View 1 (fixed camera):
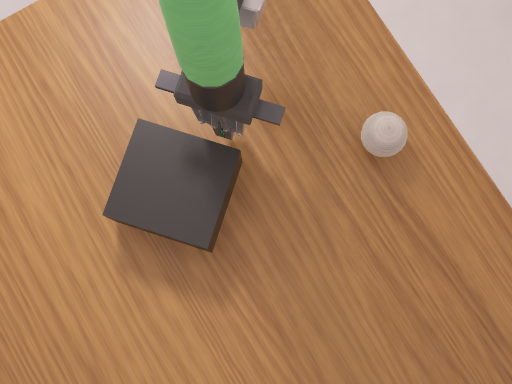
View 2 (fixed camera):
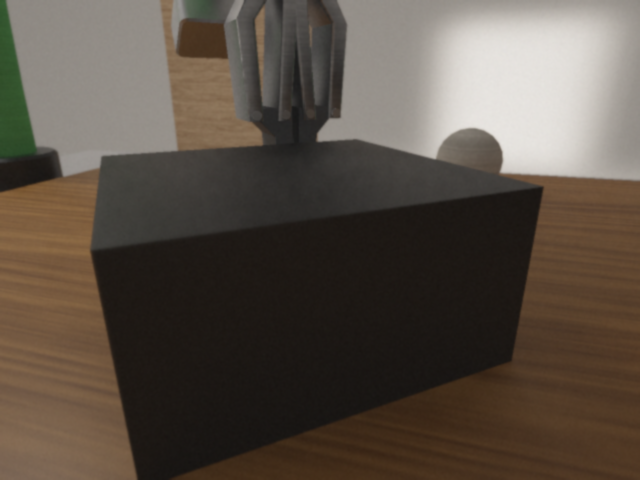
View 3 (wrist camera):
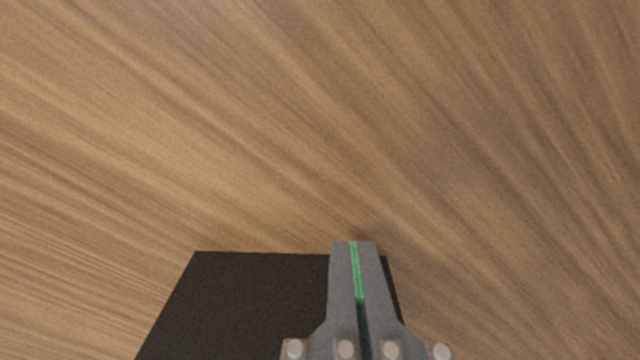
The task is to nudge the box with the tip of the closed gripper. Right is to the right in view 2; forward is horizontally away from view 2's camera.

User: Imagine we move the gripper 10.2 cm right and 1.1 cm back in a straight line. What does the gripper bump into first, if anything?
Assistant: The box
